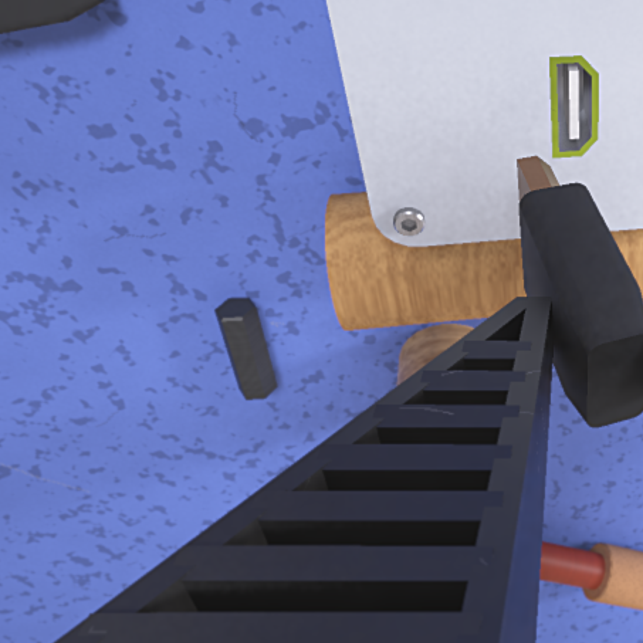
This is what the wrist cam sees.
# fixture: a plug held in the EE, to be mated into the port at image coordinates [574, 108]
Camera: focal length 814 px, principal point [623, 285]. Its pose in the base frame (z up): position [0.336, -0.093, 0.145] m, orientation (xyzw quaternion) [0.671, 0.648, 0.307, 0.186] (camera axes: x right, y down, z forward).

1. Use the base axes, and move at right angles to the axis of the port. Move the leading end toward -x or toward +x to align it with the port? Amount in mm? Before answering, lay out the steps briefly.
Move to the right ≈ 8.1 mm, along [-0.15, 0.99, 0.00]
Move further from the camera ≈ -2.9 mm, along [0.99, 0.15, 0.00]
x: 8.1 × -0.15 + -2.9 × 0.99 = -4.1 mm
So: 4.1 mm -x
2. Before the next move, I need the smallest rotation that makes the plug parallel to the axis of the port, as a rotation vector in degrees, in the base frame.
[10, -4, 0]
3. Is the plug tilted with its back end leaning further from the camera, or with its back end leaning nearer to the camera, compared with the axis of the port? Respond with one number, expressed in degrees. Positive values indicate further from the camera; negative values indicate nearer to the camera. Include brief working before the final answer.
If it were straight, the plug would be seen about 35° from end-on
It's seen about 41° from end-on
Its back end leans 41 - 35 = 6° further from the camera, so its leading end points nearer to the camera
So: 6
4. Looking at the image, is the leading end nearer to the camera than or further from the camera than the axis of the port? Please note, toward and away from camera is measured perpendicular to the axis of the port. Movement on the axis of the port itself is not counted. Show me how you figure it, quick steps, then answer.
Leading end at [534, 197], port at [574, 108]
Gap along the axis ≈ 16.3 mm
Pushed straight in, it lands at [525, 135]
Its miss has a component of 17.0 px further from the camera
Scale that way ≈ 5.93 px/mm
Offset = 17.0 / 5.93 = 2.9 mm
So: Further
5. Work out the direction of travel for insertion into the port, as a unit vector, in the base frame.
[0.00, 0.00, -1.00]
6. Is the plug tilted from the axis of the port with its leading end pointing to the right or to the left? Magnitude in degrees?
10° left
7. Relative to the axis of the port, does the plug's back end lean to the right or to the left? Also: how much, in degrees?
10° right
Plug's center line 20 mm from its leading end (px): [580, 298]
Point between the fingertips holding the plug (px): [600, 321]
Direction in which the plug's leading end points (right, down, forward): [-0.34, -0.67, 0.66]
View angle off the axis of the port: 29°
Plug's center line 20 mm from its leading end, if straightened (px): [550, 294]
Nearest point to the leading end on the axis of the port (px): [590, 168]
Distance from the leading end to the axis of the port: 8.6 mm
